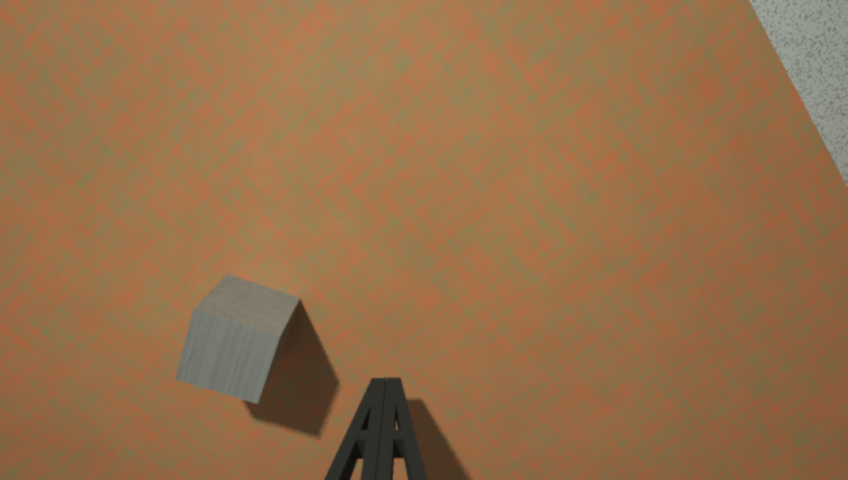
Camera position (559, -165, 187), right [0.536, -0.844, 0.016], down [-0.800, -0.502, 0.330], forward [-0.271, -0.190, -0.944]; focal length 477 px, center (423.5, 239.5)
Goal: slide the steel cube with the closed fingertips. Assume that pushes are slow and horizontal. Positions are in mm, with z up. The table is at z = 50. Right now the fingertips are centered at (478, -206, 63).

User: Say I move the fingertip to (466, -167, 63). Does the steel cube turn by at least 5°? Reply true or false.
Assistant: true

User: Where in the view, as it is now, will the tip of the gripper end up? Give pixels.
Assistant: (255, 355)
